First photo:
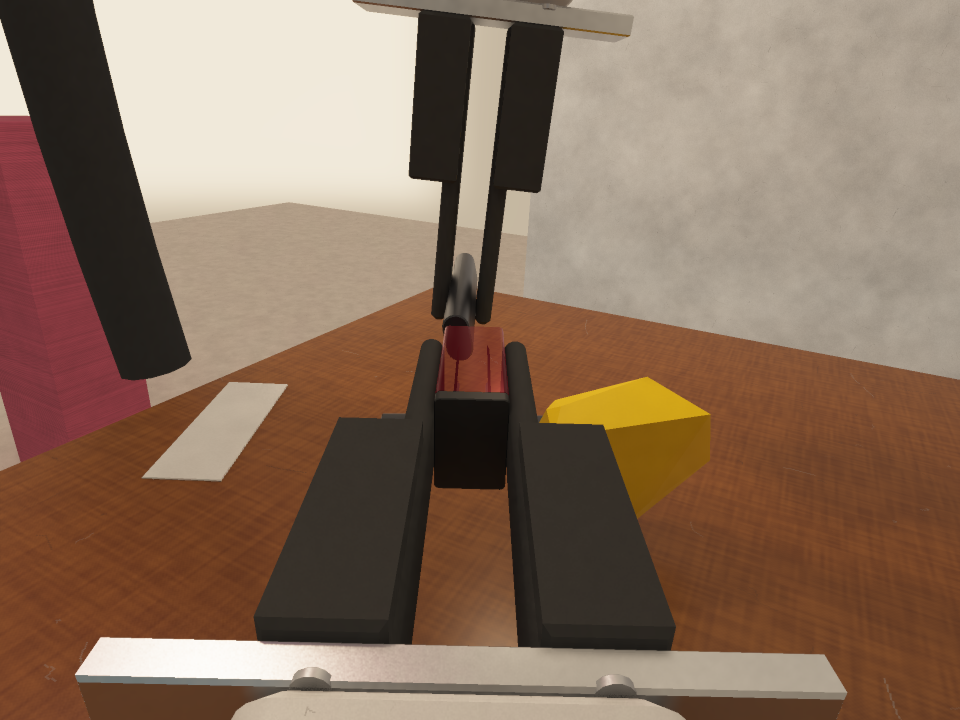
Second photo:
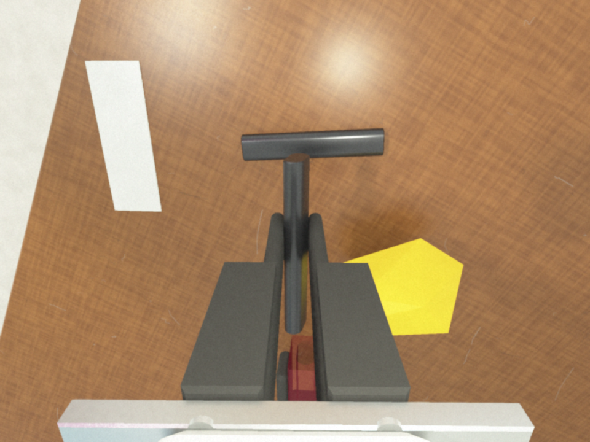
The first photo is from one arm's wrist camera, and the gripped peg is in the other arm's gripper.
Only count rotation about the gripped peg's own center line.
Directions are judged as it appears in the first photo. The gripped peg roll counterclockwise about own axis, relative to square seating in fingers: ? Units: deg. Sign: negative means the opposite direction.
16

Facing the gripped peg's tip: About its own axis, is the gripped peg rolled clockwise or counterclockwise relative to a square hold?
counterclockwise

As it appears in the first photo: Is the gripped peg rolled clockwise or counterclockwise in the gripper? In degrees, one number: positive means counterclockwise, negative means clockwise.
16
